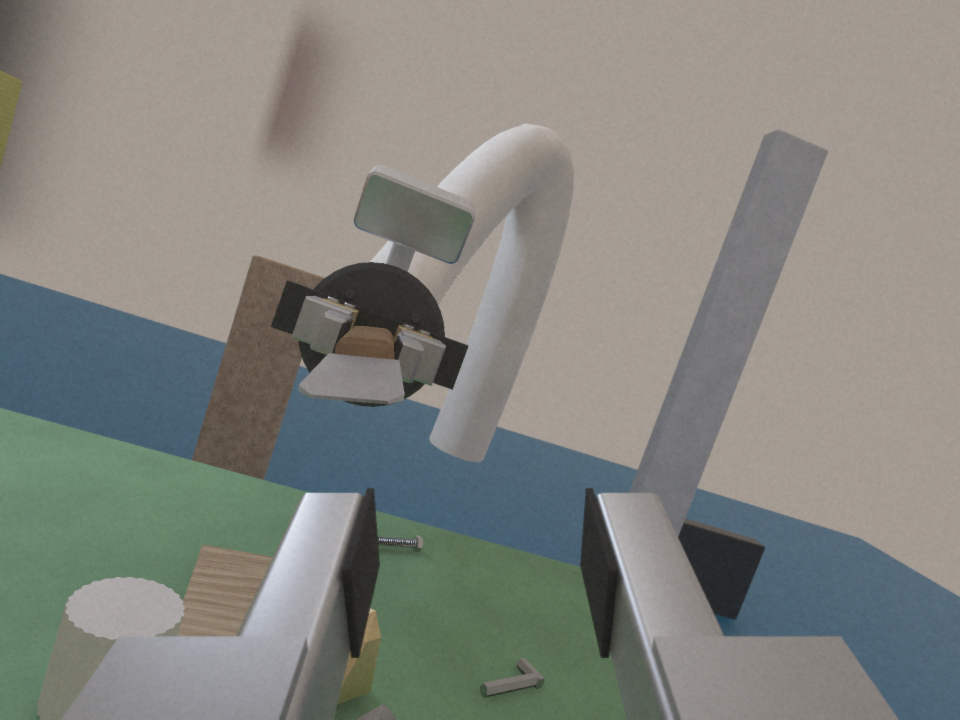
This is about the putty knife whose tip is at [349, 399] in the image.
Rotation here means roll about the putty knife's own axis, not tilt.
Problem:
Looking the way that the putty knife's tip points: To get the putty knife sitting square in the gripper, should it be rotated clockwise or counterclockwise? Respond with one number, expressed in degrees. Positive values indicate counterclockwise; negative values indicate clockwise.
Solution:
+14
